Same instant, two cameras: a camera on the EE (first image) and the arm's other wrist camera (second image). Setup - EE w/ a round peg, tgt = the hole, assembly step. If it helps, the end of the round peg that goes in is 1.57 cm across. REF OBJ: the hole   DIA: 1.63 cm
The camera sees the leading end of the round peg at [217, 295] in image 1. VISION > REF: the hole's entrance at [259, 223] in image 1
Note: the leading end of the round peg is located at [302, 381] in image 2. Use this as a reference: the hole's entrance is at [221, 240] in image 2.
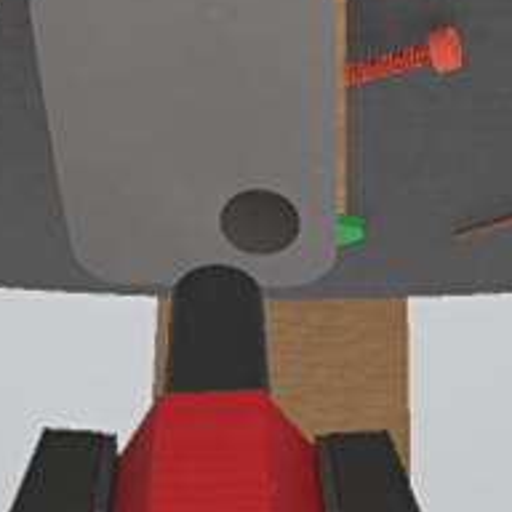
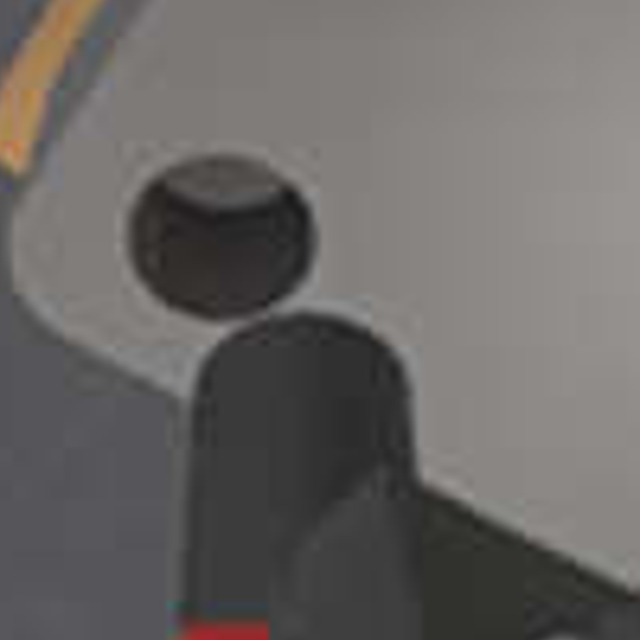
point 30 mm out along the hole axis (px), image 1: [248, 321]
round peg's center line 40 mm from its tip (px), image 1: [216, 467]
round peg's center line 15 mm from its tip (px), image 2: [304, 516]
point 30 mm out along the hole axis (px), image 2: [212, 421]
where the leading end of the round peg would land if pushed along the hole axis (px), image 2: [297, 216]
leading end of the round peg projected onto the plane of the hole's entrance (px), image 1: [232, 205]
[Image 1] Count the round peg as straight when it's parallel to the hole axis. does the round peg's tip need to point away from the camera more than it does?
no
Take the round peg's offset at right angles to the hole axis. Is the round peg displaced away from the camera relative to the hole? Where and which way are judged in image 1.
No
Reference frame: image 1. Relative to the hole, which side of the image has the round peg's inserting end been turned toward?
Left
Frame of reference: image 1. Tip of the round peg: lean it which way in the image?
Right
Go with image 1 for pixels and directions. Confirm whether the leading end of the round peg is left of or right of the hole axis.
left
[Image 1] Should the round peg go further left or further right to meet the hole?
right
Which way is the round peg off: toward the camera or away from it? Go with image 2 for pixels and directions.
Toward the camera, 2 mm.
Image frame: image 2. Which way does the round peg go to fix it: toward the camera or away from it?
Away from the camera, 2 mm.
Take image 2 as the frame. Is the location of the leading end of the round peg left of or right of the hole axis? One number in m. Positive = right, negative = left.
0.006
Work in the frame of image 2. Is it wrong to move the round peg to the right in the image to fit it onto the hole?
Yes
